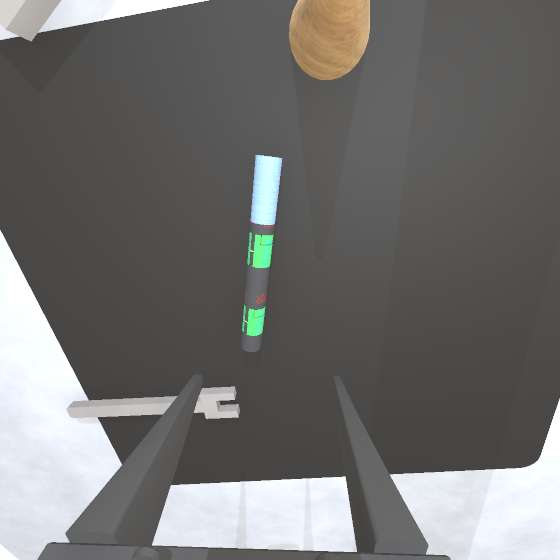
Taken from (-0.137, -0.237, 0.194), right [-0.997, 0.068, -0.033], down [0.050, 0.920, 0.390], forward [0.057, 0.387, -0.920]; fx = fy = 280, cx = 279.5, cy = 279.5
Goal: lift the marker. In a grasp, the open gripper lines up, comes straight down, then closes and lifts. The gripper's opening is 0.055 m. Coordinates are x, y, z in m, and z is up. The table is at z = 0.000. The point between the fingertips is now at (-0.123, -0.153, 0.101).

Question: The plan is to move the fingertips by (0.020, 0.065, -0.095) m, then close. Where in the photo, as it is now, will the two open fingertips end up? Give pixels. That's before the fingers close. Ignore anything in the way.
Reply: (225, 358) and (291, 359)

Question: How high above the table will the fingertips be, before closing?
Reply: 0.006 m

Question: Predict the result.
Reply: The fingers miss it, and close on air.

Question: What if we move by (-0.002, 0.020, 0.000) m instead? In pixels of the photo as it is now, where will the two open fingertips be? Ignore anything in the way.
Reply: (215, 412) and (337, 414)

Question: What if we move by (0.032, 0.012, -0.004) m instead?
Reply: (139, 394) and (258, 395)

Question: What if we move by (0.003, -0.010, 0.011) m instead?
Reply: (180, 379) and (327, 381)

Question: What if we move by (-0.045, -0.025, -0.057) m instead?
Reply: (300, 269) and (398, 269)

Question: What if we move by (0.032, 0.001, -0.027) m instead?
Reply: (157, 344) and (262, 344)

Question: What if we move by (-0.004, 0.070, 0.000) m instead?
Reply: (233, 482) and (339, 485)

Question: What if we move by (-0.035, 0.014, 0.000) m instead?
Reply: (286, 399) and (414, 401)

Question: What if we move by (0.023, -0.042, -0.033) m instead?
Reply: (159, 263) and (273, 262)
